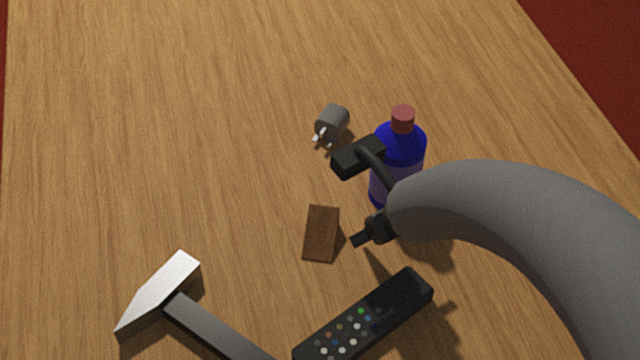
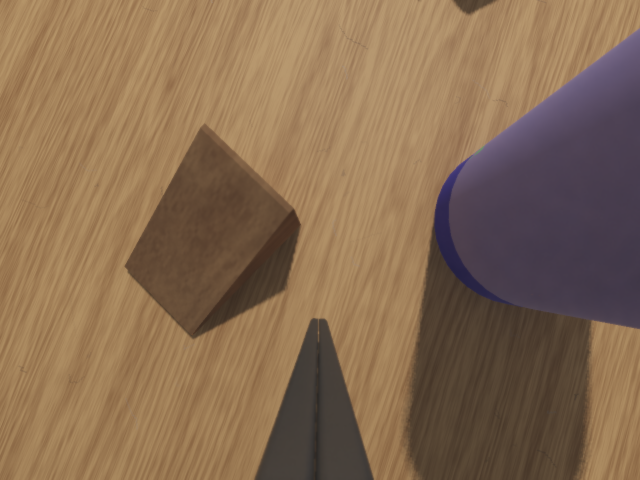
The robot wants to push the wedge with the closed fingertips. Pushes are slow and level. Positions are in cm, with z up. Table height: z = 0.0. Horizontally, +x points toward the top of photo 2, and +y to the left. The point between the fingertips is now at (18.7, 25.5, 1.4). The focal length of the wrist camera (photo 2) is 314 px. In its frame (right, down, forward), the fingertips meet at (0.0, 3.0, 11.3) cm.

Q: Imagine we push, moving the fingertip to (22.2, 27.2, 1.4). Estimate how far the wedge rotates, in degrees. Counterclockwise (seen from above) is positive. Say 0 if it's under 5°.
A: 11

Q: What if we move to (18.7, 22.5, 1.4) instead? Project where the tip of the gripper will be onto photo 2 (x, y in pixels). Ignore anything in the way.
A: (403, 322)

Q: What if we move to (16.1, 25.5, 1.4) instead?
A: (318, 400)

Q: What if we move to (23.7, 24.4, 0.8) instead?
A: (346, 190)
